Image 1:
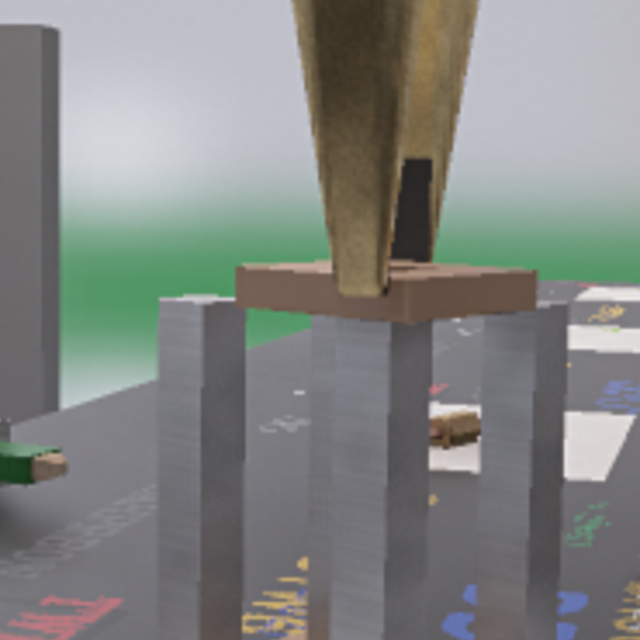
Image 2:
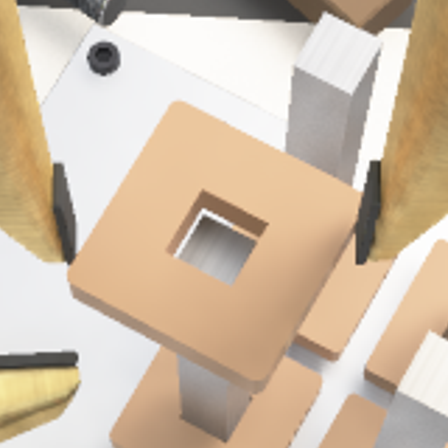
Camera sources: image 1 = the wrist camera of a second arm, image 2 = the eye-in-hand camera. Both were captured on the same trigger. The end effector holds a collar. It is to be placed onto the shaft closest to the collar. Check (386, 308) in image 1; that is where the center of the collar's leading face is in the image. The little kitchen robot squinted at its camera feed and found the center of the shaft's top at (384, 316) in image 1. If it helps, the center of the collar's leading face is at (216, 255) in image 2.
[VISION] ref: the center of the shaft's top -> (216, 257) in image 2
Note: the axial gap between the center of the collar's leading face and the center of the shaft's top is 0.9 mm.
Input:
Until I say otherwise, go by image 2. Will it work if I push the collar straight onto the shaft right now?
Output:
Yes. It's lined up and straight, so slide it straight on.
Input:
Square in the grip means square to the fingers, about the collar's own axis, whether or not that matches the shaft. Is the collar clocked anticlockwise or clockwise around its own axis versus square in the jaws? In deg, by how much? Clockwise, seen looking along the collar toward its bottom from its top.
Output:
Clockwise, 29°
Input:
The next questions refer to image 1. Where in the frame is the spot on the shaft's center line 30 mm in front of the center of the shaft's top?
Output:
(390, 55)
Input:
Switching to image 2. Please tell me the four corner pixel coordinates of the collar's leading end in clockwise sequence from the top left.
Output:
(175, 118), (365, 215), (259, 399), (66, 295)
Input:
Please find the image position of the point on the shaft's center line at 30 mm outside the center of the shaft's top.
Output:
(216, 121)
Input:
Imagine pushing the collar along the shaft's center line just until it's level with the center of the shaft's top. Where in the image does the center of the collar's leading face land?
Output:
(216, 258)
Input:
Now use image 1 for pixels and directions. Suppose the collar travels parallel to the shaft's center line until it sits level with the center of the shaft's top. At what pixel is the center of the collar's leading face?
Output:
(386, 316)
